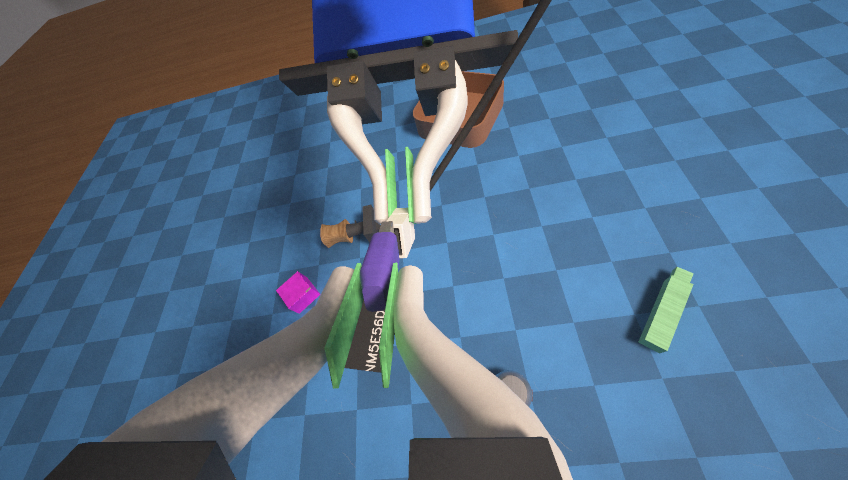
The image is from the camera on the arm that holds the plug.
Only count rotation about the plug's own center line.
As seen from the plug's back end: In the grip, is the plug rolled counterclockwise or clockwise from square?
Counterclockwise
